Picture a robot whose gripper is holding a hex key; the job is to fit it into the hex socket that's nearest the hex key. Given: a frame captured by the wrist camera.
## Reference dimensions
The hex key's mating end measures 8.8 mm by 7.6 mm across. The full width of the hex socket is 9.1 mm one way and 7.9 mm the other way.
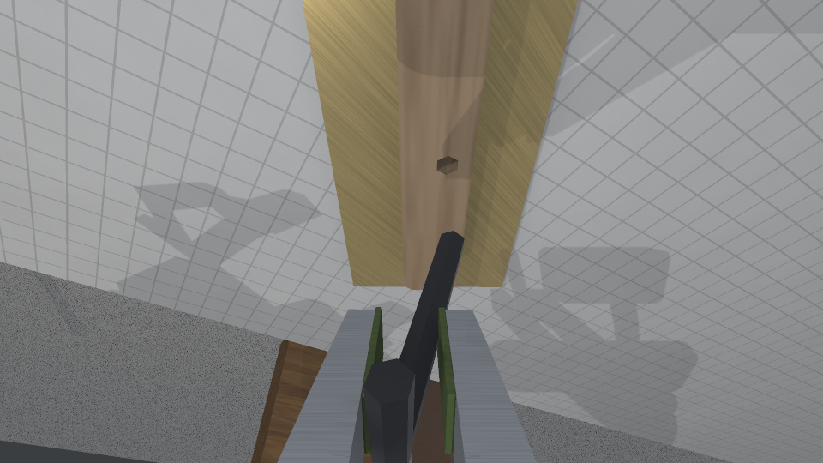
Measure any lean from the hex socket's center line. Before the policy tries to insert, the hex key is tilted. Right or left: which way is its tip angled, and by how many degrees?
Right, 13 degrees
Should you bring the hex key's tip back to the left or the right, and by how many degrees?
The left, 13°
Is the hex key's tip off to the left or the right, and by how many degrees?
The right, 13°
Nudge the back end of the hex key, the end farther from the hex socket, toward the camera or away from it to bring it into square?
Away from it
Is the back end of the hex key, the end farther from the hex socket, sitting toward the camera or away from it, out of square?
Toward the camera
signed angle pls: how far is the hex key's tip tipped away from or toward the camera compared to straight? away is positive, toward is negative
+10°
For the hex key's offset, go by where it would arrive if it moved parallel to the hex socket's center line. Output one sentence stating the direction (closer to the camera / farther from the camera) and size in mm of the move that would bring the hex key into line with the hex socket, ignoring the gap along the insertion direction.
Move it 4.0 mm closer to the camera.
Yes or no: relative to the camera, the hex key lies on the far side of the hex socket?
Yes
